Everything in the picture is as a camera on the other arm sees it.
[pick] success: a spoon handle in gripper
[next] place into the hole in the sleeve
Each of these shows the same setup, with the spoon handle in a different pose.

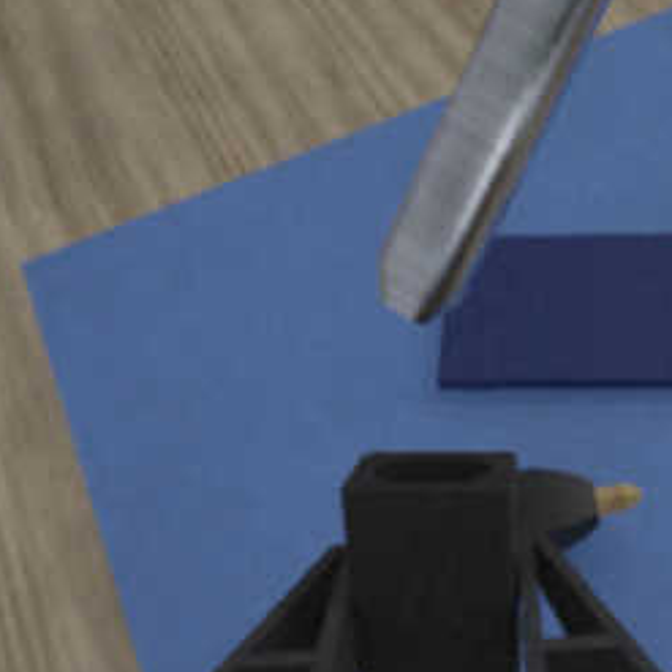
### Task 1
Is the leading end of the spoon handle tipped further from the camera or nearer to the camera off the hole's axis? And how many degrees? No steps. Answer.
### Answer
Further, 6.7°
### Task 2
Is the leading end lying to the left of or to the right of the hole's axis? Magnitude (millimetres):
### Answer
Left, 2.1 mm
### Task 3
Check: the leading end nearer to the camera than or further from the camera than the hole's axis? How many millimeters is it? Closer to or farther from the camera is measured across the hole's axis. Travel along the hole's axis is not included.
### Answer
Further, 5.8 mm

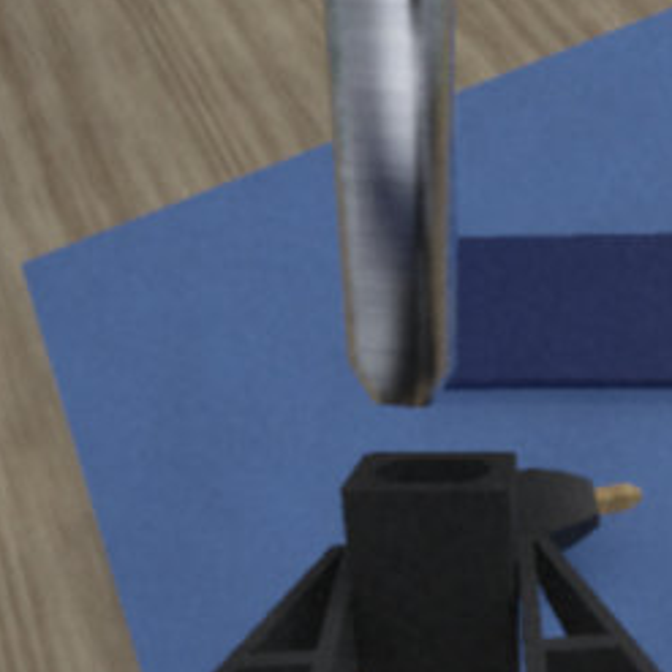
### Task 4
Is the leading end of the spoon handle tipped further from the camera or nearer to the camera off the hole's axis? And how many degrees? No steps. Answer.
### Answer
Further, 6.6°
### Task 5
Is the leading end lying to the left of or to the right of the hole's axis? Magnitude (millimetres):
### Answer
Left, 2.5 mm
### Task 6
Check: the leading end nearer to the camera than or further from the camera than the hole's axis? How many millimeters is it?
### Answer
Nearer, 12.9 mm

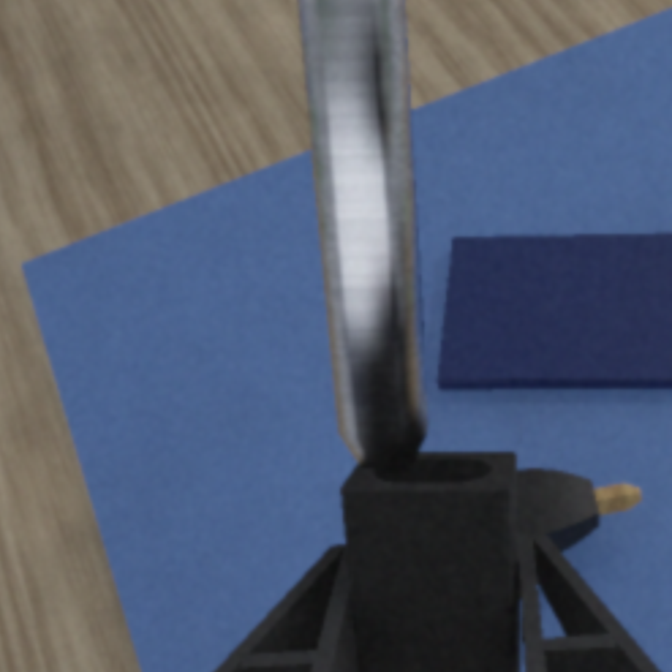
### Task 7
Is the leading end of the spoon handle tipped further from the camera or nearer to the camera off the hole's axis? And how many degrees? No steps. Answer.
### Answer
0.0°
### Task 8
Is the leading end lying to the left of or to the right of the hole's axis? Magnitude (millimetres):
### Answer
Left, 5.2 mm
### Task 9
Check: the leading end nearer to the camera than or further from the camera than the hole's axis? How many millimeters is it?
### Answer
Further, 3.1 mm

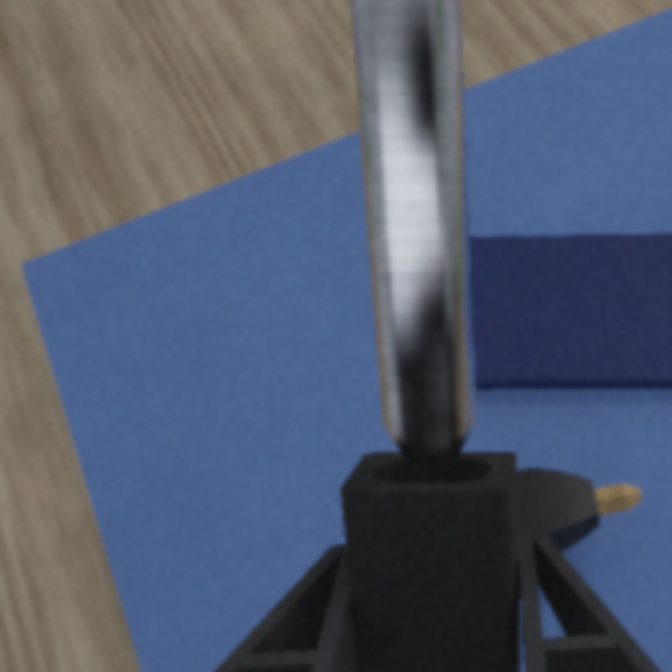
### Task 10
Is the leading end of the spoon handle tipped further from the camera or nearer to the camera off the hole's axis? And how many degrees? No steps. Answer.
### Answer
0.0°
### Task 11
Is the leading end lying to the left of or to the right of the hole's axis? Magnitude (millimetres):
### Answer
Left, 0.1 mm
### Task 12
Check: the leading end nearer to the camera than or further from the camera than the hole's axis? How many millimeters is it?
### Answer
Nearer, 0.3 mm

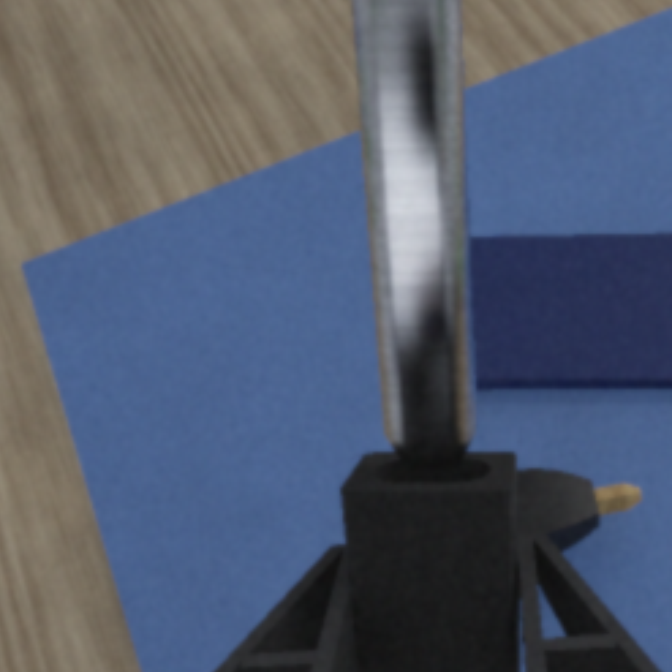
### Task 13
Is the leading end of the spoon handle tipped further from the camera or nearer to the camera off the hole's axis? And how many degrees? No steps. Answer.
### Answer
0.0°
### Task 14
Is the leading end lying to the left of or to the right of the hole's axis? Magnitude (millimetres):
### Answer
0.0 mm
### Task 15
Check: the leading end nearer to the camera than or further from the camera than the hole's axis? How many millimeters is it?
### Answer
0.0 mm

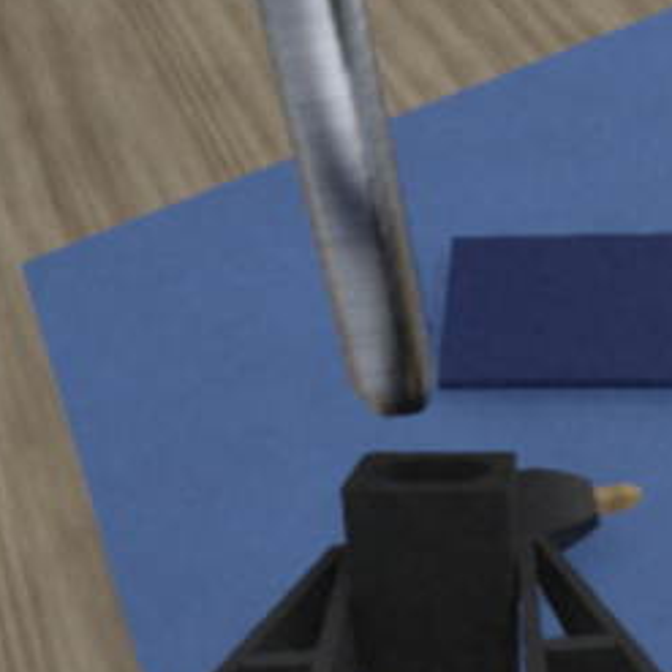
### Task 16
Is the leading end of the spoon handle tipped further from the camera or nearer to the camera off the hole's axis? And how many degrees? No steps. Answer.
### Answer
Further, 5.0°
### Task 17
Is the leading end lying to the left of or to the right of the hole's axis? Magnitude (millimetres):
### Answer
Left, 3.0 mm
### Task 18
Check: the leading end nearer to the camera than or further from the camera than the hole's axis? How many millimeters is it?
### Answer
Further, 4.5 mm

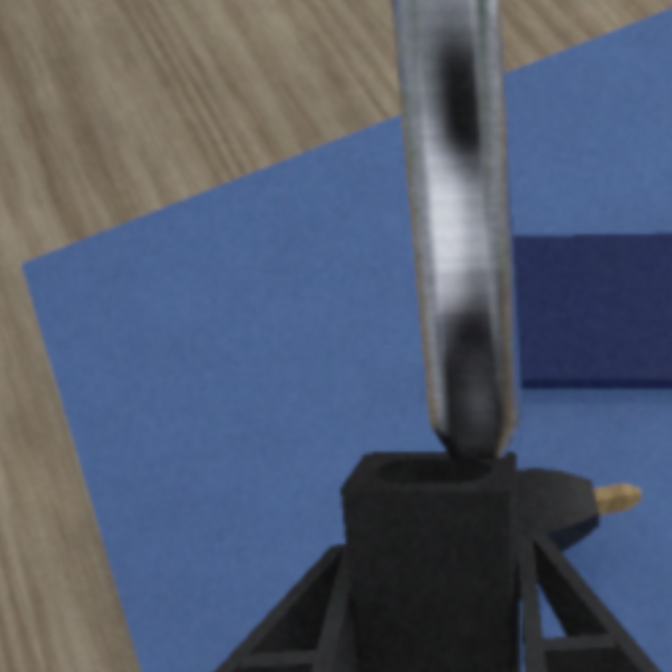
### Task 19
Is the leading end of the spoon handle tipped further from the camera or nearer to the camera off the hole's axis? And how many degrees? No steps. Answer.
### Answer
Nearer, 1.5°
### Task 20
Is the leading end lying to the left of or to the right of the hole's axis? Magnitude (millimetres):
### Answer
Right, 5.2 mm
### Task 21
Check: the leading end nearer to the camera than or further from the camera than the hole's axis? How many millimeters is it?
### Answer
Nearer, 0.8 mm

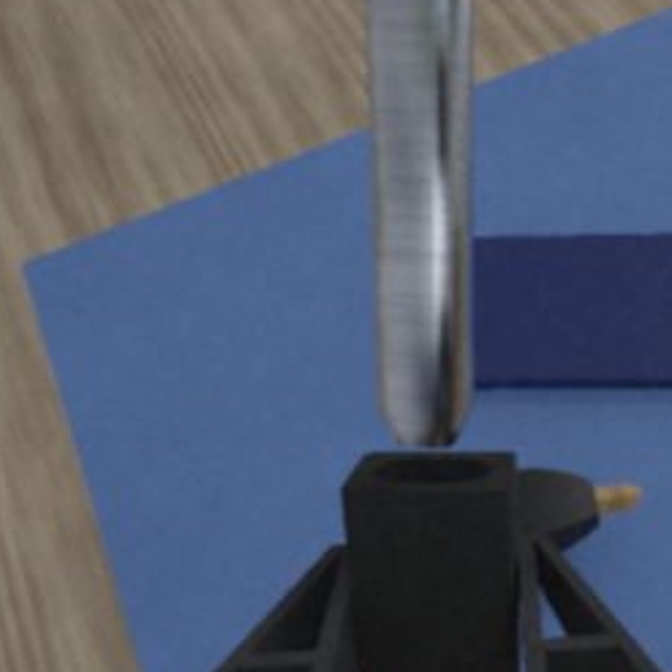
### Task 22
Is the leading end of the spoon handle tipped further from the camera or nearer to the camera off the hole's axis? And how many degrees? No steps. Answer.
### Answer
Nearer, 2.5°
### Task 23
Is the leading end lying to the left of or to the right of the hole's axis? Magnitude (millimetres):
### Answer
Left, 0.6 mm
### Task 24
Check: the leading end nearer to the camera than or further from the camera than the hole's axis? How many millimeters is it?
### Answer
Nearer, 3.1 mm
